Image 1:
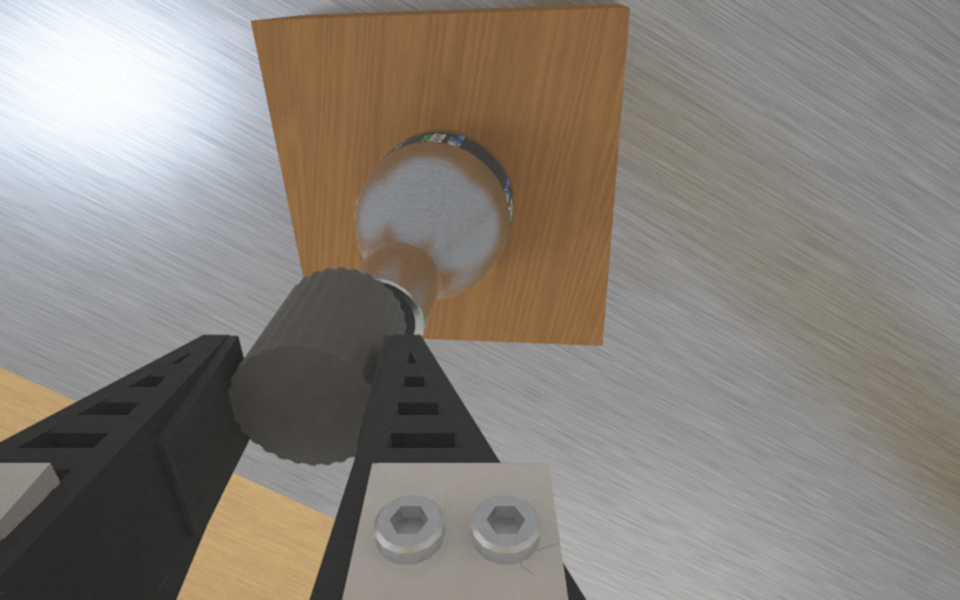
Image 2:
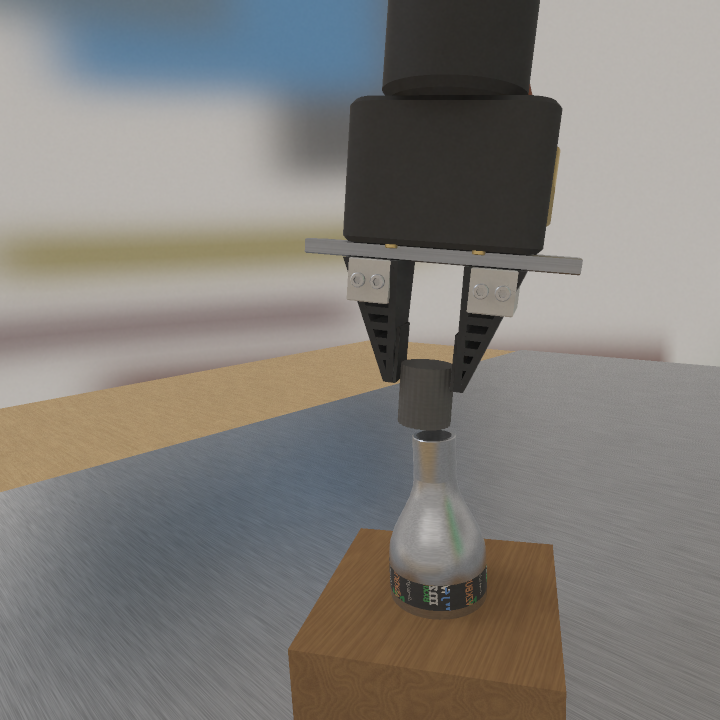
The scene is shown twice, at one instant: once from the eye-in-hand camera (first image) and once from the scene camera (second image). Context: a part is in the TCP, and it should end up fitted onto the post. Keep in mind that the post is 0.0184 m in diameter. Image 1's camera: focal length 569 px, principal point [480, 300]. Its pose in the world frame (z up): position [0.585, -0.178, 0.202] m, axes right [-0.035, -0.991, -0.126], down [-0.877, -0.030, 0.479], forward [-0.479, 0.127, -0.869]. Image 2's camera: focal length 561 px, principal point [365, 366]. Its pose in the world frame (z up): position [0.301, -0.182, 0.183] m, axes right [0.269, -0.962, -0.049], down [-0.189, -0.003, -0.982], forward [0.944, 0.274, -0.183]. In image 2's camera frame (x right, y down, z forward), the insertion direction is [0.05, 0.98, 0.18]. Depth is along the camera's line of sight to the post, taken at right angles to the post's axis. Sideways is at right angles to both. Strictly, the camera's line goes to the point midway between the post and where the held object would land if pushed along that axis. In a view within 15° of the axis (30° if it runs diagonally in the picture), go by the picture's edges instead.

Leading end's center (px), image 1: [345, 321]
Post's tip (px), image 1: [378, 320]
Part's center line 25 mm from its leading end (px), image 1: [306, 406]
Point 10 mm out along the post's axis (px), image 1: [362, 348]
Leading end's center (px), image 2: [423, 422]
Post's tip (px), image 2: [433, 435]
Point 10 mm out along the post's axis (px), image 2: [433, 412]
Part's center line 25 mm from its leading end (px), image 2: [427, 365]
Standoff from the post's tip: 4.8 mm
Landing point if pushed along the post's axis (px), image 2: [424, 432]
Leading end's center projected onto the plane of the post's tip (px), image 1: [354, 309]

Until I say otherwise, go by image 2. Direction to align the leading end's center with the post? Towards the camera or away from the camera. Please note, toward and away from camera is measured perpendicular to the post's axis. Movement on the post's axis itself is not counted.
Towards

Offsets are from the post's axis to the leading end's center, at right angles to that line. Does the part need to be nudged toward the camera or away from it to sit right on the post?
Toward it

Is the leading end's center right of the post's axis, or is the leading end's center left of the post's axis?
Left

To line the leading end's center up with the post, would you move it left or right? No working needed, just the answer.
Right
